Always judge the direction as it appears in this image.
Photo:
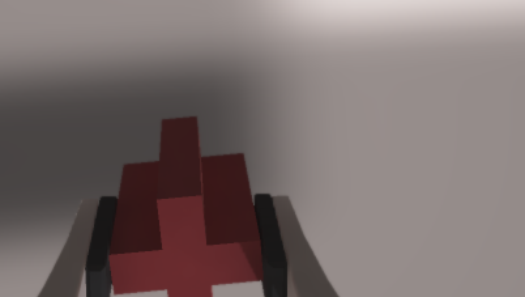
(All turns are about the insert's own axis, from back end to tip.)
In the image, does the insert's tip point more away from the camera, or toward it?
away
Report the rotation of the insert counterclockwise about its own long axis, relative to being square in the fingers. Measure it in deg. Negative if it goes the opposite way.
5
